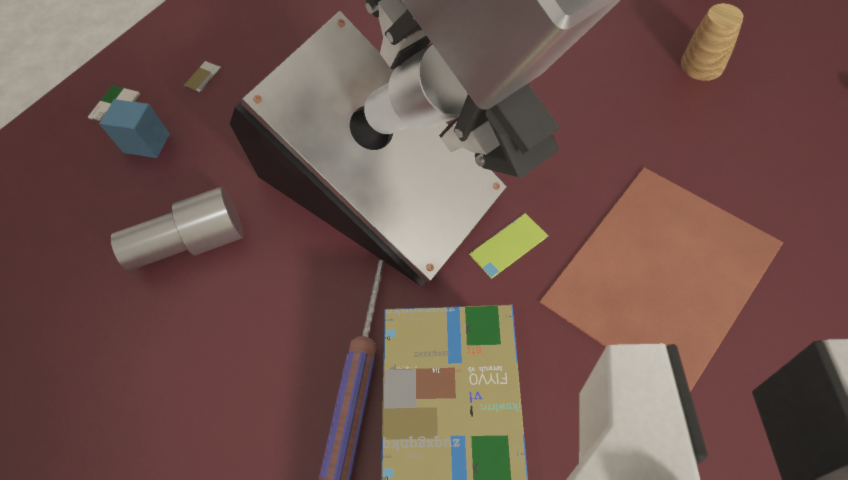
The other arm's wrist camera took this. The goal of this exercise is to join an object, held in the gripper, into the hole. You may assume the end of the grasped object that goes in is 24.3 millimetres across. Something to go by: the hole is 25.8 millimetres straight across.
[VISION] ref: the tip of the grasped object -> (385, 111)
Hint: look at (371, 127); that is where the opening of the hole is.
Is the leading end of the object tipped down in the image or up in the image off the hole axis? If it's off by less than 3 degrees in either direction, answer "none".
up
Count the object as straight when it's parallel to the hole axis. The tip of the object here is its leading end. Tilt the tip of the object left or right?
Right
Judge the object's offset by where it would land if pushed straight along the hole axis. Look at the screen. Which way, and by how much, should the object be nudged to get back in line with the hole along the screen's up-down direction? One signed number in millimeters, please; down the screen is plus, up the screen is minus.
+4.9 mm
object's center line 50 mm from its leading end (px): (431, 88)
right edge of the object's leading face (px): (405, 115)
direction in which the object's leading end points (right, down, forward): [-0.48, 0.02, 0.88]
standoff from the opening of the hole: 14.4 mm
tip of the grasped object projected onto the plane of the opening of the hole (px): (376, 119)
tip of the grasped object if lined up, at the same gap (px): (380, 119)
